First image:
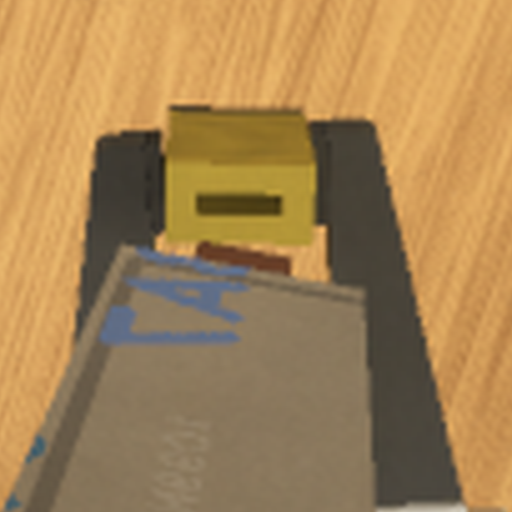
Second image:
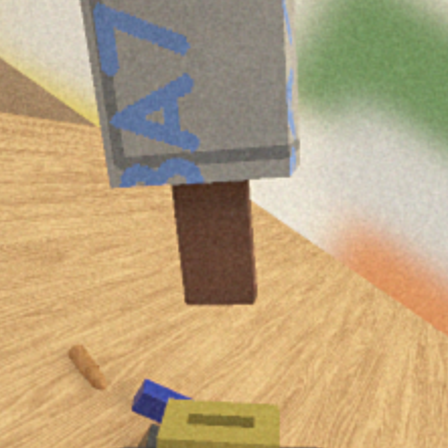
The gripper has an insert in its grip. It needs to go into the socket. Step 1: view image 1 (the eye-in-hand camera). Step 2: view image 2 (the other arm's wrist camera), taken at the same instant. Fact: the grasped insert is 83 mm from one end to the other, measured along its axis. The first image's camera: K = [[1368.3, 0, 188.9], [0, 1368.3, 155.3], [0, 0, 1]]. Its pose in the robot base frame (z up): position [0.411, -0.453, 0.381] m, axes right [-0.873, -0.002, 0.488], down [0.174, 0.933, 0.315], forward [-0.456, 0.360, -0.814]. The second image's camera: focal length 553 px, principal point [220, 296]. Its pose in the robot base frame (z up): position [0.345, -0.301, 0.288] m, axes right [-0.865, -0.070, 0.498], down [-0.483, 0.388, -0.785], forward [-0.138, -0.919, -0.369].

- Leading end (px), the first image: [243, 259]
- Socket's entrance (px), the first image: [239, 204]
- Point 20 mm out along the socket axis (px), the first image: [244, 269]
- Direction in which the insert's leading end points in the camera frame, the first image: [0.11, -0.30, 0.95]
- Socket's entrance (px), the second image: [220, 420]
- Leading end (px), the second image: [221, 302]
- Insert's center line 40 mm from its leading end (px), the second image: [195, 31]
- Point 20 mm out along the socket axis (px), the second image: [222, 316]
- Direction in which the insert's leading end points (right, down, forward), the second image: [0.09, 0.94, 0.32]
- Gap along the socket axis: 22 mm
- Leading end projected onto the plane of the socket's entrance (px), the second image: [220, 413]
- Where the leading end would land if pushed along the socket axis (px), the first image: [238, 190]
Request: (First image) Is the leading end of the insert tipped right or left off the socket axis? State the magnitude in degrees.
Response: Right, 6°
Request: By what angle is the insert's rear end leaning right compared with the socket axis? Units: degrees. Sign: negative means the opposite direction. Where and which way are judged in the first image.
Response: -6
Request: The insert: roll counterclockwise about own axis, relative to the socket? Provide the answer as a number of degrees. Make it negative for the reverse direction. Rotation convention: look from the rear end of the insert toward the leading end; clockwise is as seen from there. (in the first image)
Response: -8
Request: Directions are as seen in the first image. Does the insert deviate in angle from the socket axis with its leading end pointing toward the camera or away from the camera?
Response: Away
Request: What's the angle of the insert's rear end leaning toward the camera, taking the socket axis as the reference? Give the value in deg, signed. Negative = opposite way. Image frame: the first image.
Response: 4
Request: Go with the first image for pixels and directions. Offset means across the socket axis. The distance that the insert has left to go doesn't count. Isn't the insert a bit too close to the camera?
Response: Yes
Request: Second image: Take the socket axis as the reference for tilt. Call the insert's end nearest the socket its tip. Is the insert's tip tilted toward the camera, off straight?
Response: Yes.
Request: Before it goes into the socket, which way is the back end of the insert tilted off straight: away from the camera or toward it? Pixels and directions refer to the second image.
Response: The back end is tilted 4° away from the camera.
